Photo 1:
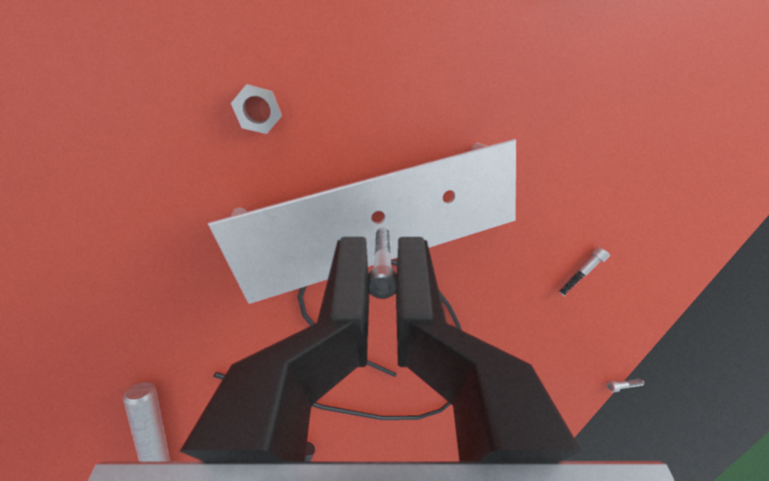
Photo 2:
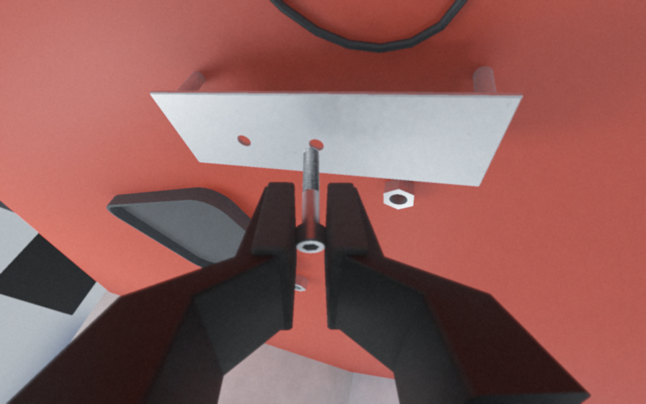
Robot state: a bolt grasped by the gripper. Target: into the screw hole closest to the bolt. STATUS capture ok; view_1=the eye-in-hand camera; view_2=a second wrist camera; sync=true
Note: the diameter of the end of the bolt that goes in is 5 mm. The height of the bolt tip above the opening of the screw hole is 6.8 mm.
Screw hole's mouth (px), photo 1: (378, 217)
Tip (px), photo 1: (382, 233)
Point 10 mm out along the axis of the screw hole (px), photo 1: (385, 228)
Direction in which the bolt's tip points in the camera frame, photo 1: [0.00, -0.45, 0.89]
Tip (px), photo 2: (311, 152)
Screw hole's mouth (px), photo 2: (316, 145)
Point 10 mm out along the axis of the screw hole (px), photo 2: (308, 167)
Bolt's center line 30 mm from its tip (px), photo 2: (310, 240)
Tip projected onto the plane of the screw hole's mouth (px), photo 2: (316, 138)
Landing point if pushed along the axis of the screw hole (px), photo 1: (378, 225)
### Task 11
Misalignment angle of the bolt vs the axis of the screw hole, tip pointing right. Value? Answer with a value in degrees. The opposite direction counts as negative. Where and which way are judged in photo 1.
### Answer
+15
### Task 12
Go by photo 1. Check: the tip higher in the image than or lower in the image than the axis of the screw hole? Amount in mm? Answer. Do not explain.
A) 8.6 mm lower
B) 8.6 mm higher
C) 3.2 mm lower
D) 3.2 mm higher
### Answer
C
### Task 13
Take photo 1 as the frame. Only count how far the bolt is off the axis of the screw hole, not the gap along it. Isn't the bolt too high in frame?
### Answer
No
